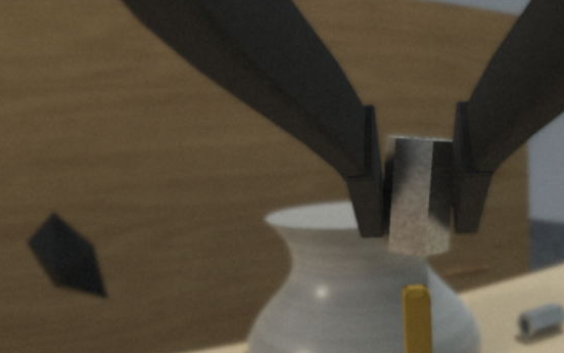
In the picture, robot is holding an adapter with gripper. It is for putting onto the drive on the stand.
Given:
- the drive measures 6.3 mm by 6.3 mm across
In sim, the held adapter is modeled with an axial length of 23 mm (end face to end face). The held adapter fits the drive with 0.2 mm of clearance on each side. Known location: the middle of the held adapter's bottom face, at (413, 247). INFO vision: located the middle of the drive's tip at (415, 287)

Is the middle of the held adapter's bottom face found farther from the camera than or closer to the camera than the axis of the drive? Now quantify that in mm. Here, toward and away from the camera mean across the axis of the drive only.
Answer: 10.1 mm closer

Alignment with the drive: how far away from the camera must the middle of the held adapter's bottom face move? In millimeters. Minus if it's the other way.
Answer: 10.1

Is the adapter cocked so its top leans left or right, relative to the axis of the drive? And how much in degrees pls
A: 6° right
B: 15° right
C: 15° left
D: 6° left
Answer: A

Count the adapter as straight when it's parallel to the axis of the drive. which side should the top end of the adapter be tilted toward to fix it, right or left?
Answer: left

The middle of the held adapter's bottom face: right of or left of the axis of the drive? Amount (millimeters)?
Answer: 0.2 mm left

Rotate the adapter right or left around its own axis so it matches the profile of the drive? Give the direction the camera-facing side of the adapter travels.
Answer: left

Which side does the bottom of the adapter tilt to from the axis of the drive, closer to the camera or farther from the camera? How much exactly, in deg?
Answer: 2° farther
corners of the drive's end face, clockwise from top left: (404, 284), (425, 283), (428, 289), (405, 290)
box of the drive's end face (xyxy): [404, 283, 428, 290]
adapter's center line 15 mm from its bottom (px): (418, 177)
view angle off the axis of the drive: 73°
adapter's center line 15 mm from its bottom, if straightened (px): (410, 176)
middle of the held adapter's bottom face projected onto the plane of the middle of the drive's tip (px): (415, 300)
